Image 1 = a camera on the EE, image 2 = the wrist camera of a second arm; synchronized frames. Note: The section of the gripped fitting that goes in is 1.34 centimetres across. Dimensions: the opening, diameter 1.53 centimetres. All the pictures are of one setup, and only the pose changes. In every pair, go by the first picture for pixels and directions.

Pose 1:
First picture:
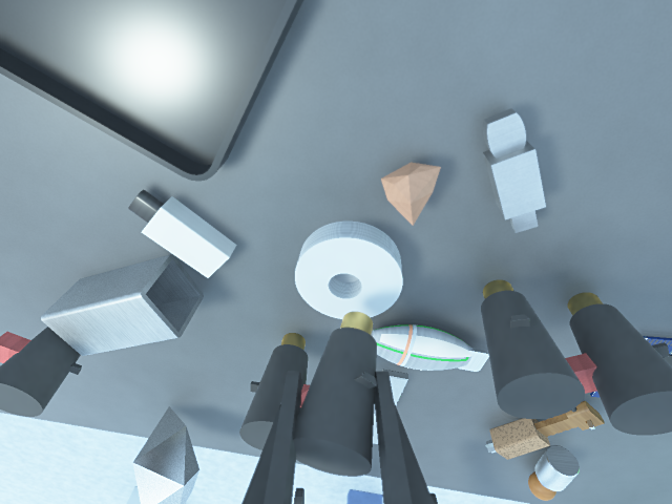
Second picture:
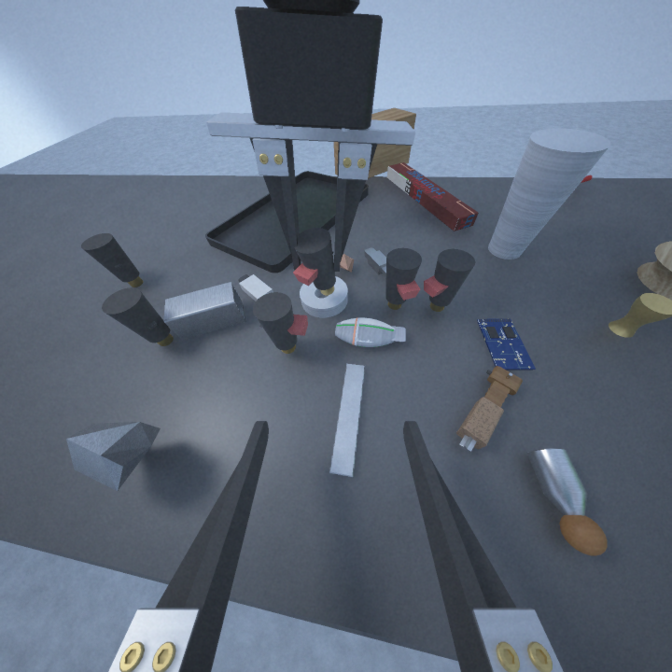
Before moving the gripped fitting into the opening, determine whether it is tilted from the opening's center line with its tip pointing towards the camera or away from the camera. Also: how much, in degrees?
5° towards
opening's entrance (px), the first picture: [345, 286]

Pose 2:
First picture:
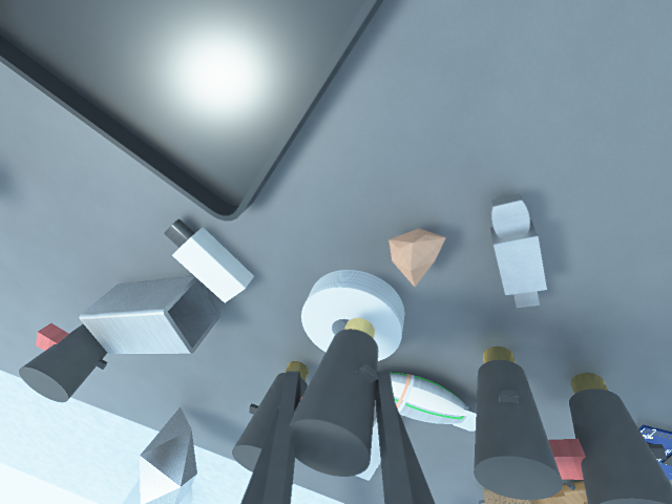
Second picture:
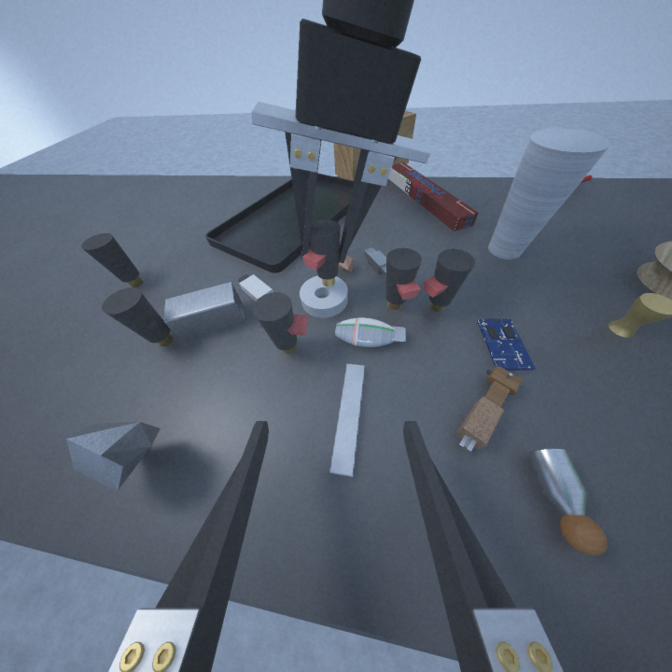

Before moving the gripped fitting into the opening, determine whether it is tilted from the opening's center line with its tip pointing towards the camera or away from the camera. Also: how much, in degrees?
3° away
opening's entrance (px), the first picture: [347, 330]

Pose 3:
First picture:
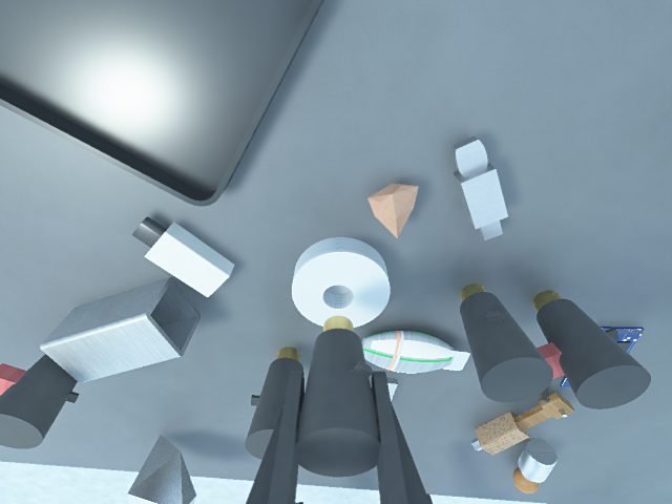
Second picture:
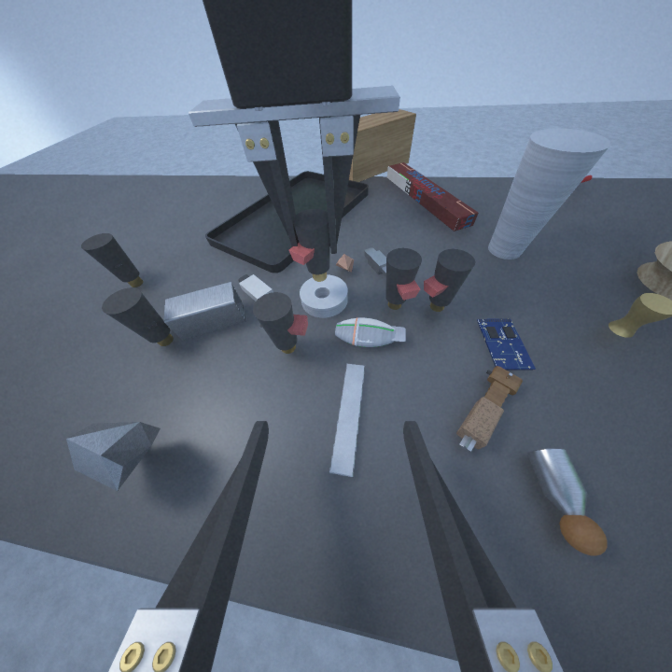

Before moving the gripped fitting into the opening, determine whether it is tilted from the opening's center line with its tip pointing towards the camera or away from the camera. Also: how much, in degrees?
0°
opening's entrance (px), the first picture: [338, 297]

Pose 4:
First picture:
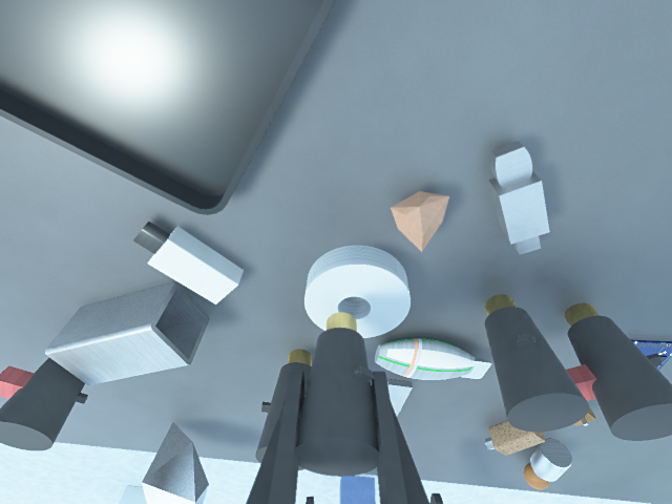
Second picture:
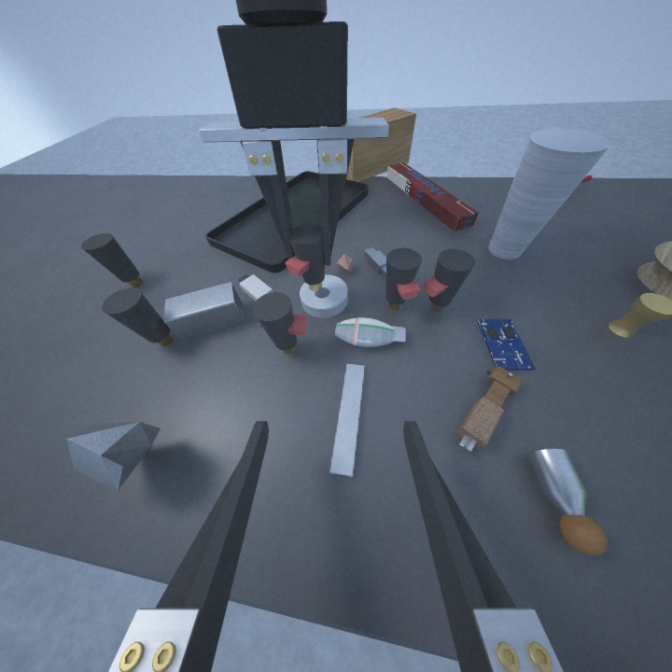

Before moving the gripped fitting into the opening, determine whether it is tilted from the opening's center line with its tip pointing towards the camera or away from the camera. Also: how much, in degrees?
0°
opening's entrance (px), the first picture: [354, 308]
